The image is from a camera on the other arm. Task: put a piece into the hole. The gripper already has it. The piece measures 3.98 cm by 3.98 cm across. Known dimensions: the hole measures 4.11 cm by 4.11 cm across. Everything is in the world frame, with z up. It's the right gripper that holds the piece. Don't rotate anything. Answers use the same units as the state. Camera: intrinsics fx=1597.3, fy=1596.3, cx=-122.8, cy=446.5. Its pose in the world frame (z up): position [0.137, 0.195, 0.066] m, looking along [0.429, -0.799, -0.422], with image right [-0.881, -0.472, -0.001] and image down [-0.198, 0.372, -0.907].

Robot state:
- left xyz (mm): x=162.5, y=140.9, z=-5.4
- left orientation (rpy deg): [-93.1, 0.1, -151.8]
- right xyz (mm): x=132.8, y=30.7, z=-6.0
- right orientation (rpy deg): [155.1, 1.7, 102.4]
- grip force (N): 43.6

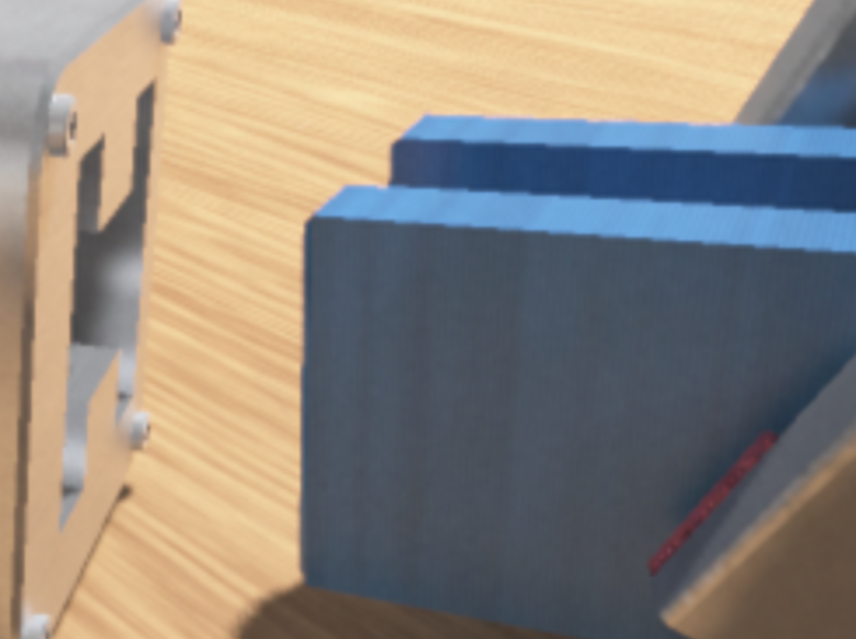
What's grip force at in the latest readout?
43.6 N
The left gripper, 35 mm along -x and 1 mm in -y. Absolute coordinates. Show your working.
Now at x=162.5, y=140.9, z=-5.4
Move by x=-35.0, y=-1.0, z=0.0
x: 162.5 - 35.0 = 127.5
y: 140.9 - 1.0 = 139.9
z: -5.4 + 0.0 = -5.4
Final answer: x=127.5, y=139.9, z=-5.4
